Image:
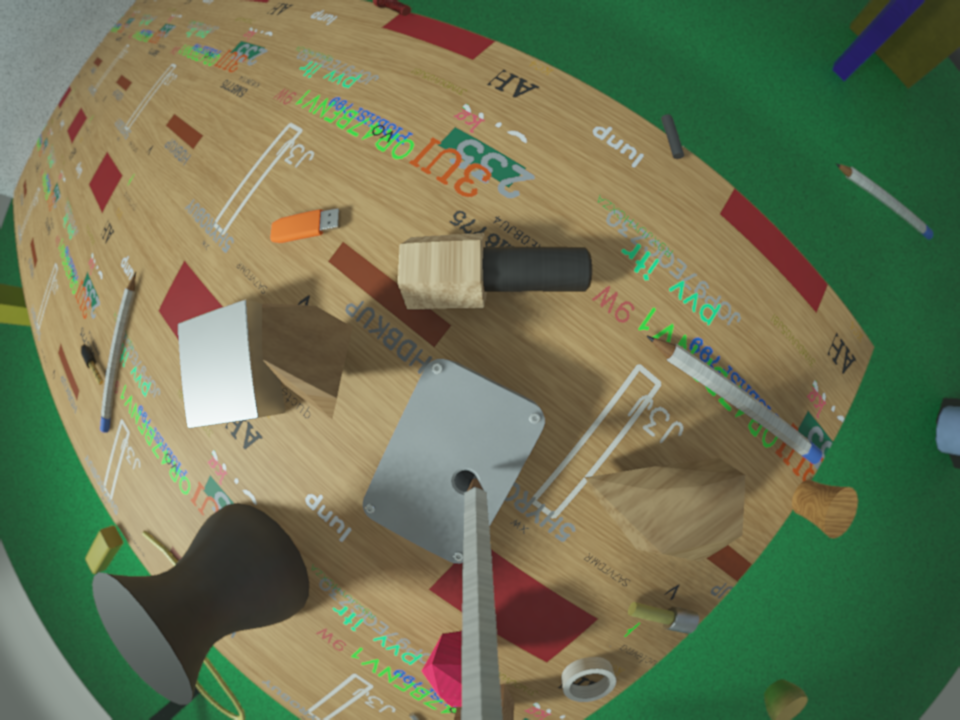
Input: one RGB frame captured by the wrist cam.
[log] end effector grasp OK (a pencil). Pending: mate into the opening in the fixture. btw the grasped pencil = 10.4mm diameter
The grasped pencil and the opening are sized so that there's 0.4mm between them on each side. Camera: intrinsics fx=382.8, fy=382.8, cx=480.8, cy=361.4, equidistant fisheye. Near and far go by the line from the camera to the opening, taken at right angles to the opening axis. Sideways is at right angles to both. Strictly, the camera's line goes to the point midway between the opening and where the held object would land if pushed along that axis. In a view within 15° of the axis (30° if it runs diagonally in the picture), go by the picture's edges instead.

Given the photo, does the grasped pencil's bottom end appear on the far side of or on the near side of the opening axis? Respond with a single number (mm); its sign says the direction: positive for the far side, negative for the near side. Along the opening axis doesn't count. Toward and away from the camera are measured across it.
-6
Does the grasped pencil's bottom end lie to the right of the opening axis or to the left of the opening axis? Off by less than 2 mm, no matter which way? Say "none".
right
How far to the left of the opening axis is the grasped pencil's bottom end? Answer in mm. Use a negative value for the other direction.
-3
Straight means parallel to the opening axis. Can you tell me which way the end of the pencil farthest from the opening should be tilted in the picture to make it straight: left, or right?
Left
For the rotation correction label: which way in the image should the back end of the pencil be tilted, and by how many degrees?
Left, 13°
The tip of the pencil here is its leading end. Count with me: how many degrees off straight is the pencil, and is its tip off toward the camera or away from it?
14 degrees, toward the camera.
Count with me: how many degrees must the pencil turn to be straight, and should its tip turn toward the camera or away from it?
14 degrees, away from the camera.
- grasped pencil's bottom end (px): x=475, y=476
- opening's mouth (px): x=465, y=481
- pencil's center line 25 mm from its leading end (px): x=476, y=510
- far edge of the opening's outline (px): x=461, y=491
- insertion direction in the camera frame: [0.09, 0.03, 1.00]
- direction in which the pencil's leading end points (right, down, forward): [-0.03, -0.27, 0.96]
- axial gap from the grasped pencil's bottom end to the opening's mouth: 6 mm
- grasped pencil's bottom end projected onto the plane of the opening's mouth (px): x=476, y=473
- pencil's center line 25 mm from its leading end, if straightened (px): x=468, y=493
